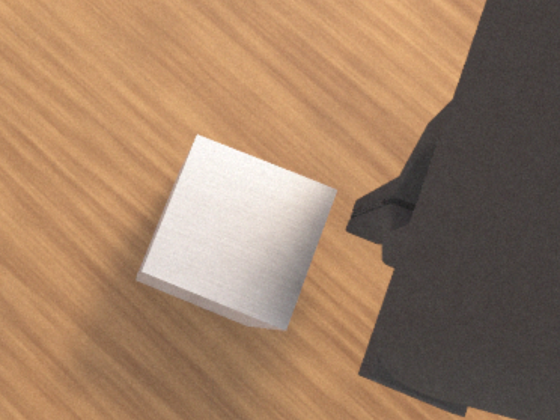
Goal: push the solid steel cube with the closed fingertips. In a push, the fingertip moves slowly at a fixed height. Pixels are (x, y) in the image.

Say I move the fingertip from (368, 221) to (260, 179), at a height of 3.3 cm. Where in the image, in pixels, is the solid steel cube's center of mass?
(224, 240)

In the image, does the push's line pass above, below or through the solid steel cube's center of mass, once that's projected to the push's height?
Above it

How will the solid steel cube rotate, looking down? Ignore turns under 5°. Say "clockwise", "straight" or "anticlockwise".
anticlockwise
